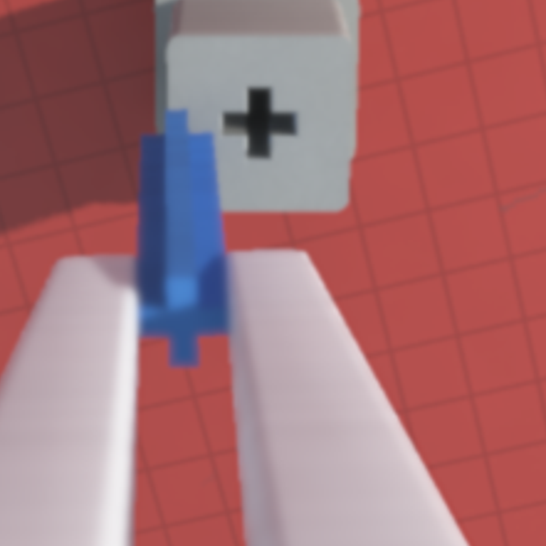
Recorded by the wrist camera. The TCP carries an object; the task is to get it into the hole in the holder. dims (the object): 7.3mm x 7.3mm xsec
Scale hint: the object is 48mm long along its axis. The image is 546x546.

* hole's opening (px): [258, 124]
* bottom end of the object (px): [177, 144]
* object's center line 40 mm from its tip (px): [181, 285]
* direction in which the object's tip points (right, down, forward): [-0.01, -0.32, 0.95]
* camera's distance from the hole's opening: 17.9 cm
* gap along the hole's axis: 0.3 mm
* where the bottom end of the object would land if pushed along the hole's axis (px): [177, 143]
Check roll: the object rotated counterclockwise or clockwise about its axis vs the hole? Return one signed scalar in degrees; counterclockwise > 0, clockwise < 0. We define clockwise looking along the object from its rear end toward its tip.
1
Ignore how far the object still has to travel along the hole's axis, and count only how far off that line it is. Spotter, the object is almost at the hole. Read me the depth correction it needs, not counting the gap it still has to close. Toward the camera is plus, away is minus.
+2.2 mm
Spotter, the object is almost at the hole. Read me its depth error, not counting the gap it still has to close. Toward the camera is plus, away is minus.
-2.2 mm
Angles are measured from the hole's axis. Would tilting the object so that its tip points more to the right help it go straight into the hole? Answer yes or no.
yes
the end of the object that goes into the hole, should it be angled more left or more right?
right
